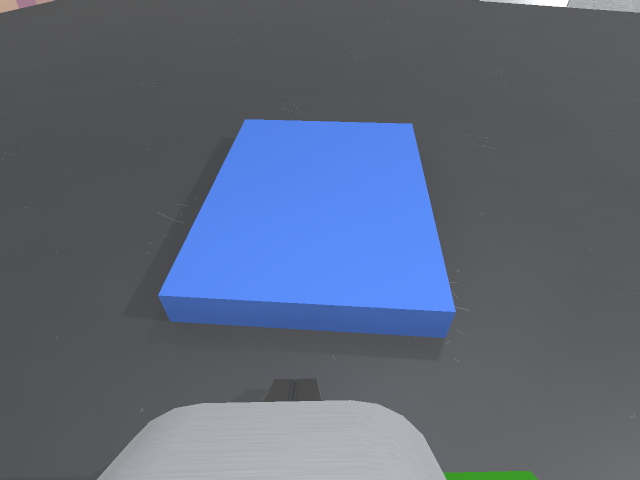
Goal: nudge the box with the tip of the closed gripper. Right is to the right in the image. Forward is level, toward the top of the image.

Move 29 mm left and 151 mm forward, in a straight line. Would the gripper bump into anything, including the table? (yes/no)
yes

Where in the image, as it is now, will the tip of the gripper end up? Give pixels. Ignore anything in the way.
(264, 185)

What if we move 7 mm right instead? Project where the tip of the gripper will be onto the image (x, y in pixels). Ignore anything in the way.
(311, 392)

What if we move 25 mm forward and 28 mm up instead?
(295, 302)

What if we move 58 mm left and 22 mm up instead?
(138, 366)

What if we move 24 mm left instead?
(238, 392)
